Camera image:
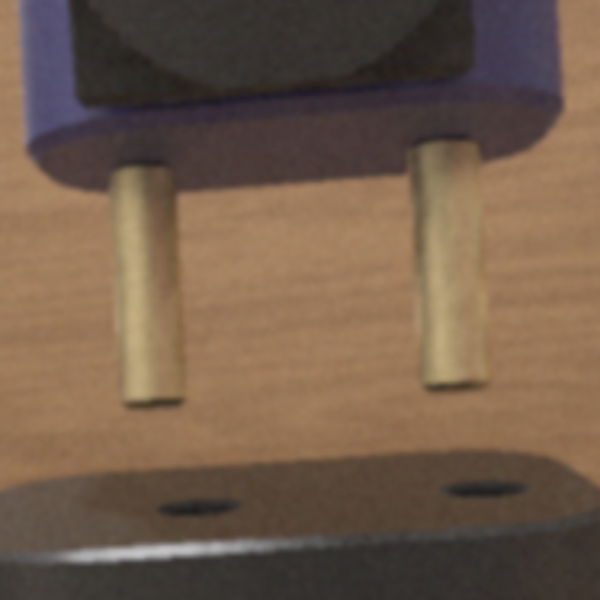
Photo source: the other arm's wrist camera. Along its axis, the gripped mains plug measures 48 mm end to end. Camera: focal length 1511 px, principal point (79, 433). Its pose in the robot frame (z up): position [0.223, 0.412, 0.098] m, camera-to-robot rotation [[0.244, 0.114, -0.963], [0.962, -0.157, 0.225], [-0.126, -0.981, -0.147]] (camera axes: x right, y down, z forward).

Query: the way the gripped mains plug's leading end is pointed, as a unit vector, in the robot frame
[0.17, -0.12, -0.98]
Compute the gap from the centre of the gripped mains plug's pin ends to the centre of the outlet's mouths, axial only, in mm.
7.4 mm
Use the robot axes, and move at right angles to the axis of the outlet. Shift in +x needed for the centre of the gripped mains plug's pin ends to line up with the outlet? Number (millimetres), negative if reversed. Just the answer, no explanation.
-3.8
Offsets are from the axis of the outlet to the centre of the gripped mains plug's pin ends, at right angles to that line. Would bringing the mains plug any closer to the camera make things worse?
Yes
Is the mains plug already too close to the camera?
Yes
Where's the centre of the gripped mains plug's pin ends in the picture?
(302, 400)
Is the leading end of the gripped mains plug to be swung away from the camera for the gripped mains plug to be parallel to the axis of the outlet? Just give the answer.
Yes
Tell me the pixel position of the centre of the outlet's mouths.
(340, 498)
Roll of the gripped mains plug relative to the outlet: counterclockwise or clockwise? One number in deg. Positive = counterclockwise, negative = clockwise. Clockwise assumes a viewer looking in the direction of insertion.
-5
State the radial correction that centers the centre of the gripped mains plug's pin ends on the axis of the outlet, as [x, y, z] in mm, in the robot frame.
[-3.8, 3.9, -0.2]
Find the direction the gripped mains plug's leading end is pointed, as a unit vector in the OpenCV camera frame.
[0.05, 1.00, -0.04]
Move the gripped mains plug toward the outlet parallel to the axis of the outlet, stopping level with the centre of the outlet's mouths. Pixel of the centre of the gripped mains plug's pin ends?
(309, 514)
